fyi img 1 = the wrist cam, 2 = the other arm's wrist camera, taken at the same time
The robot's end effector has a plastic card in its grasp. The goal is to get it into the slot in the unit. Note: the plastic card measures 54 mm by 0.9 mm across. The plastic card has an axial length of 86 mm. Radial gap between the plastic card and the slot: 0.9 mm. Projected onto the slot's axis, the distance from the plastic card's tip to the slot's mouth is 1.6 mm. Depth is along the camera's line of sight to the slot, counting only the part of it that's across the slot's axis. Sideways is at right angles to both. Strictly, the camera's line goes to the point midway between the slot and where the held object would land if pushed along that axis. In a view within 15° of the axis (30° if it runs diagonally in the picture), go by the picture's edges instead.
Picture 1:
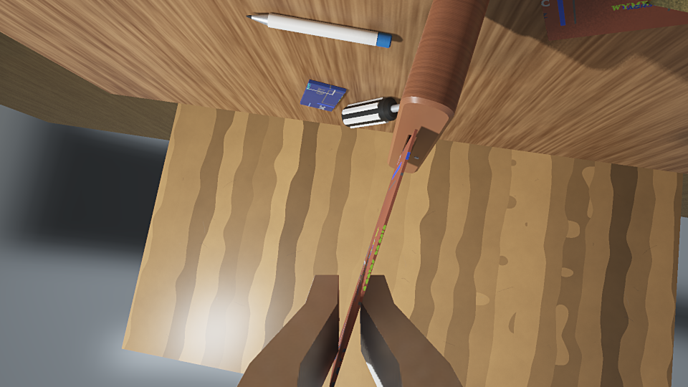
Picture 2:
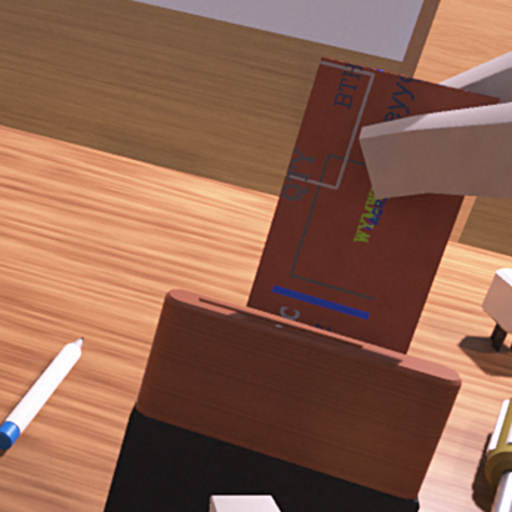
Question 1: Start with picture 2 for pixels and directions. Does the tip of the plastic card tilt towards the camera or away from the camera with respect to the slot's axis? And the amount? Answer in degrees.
0°
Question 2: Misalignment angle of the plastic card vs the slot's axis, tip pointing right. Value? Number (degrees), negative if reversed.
0
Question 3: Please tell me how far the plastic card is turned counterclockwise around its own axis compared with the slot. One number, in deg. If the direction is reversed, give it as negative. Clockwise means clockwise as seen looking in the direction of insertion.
-2
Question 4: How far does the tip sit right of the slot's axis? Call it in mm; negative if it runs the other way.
14.8
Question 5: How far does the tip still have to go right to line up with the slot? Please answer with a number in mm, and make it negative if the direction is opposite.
-14.8
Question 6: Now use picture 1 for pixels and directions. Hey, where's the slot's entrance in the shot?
(405, 154)
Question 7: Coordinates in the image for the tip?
(405, 148)
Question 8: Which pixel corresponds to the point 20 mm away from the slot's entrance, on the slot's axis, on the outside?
(391, 198)
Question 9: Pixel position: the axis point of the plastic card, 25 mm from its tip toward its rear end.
(385, 209)
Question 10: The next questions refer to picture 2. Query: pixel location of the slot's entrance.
(279, 322)
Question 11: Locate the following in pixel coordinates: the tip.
(324, 330)
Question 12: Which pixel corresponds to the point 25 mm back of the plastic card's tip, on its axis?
(347, 261)
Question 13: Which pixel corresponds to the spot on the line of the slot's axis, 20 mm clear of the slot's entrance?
(296, 268)
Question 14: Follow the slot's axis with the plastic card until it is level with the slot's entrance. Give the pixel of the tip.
(323, 334)
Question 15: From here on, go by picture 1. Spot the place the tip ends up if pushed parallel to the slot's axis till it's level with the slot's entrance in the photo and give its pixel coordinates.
(406, 144)
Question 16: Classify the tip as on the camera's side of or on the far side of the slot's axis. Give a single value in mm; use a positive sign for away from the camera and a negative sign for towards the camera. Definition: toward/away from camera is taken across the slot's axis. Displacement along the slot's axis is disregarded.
-14.9
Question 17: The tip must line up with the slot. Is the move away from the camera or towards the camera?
Away
